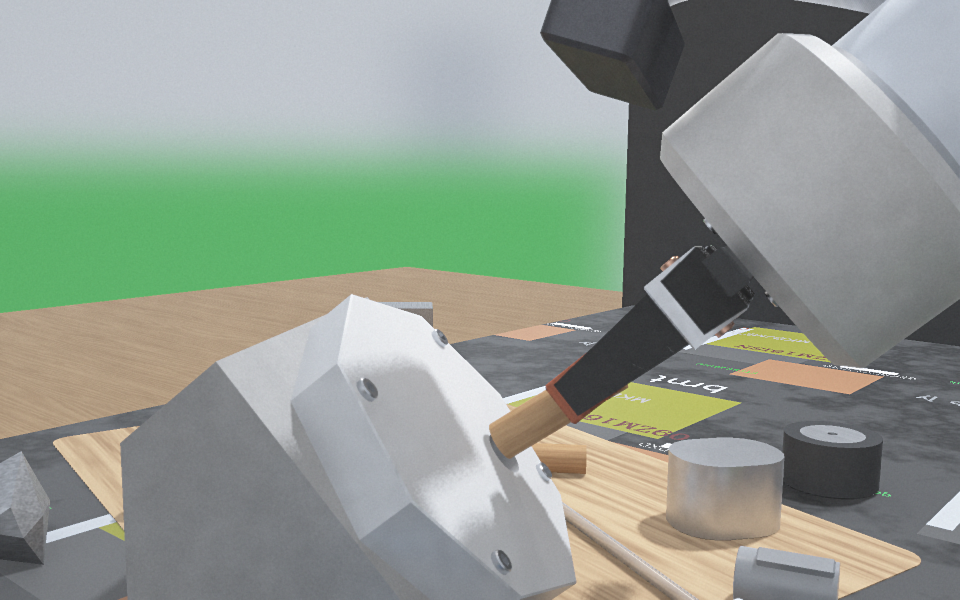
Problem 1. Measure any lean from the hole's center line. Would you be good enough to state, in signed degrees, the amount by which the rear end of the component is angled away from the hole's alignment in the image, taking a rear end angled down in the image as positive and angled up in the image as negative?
+5°
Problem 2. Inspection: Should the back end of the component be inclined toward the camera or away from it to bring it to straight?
The back end should be inclined 3° toward the camera.
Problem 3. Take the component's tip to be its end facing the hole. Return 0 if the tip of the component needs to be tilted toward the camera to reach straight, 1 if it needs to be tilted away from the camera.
1
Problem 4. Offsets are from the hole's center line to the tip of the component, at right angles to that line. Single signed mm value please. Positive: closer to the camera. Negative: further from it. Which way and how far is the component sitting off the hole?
3.8
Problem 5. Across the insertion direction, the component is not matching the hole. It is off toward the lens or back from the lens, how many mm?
Toward the lens, 3.8 mm.
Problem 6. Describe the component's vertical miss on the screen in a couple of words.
Too far up
